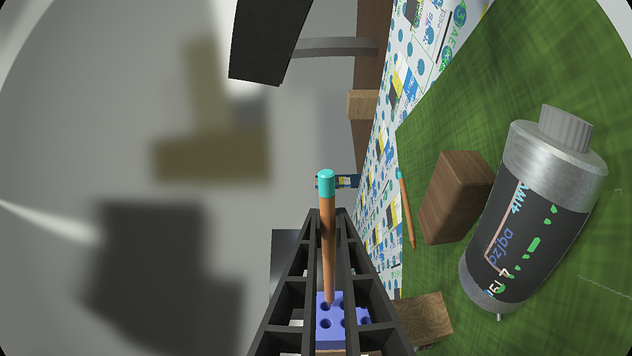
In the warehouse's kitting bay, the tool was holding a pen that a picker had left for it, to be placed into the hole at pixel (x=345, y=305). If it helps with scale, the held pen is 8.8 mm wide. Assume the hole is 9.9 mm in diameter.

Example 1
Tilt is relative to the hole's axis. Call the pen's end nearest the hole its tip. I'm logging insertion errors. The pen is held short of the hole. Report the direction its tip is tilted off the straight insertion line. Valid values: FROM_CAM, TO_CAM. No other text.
TO_CAM

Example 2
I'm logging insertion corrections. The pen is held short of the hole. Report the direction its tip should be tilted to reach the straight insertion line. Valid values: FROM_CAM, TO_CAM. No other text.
FROM_CAM

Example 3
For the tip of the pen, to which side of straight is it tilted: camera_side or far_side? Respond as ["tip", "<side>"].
["tip", "camera_side"]

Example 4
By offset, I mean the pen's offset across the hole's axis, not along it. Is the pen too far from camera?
No

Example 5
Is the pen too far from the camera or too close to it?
Too close to the camera, by 1.7 mm.

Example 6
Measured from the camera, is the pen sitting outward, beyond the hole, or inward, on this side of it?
Inward

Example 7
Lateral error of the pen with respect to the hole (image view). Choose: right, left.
Left

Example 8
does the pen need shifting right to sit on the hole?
yes

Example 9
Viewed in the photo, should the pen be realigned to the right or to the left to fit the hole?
Right
